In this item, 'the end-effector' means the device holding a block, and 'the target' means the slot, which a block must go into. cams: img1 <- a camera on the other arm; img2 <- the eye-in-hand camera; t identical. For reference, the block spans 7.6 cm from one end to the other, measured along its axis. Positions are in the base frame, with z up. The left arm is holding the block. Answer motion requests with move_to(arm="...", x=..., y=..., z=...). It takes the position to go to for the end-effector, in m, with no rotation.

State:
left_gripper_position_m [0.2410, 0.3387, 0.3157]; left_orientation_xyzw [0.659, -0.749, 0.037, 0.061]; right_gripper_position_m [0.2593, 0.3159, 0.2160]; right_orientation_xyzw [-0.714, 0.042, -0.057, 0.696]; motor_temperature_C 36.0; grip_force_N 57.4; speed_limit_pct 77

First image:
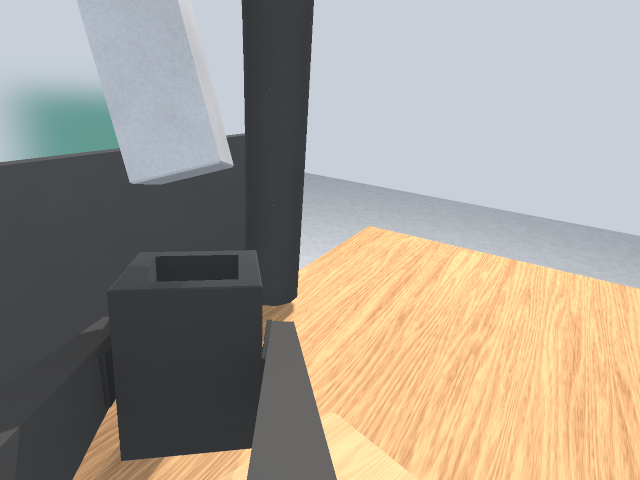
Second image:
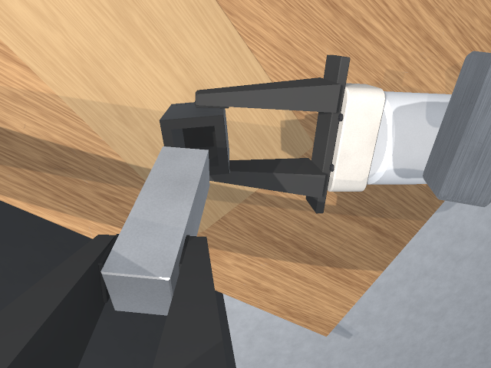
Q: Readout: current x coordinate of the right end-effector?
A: 0.2593 m
